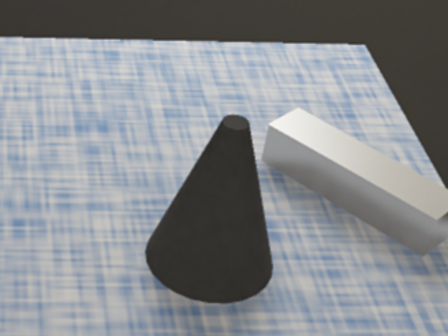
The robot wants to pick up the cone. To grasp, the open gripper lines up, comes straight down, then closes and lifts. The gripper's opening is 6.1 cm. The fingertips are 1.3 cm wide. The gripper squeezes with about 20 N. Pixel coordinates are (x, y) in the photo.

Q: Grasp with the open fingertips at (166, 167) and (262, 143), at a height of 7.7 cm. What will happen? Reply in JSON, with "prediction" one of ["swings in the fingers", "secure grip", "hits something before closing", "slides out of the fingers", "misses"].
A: {"prediction": "secure grip"}
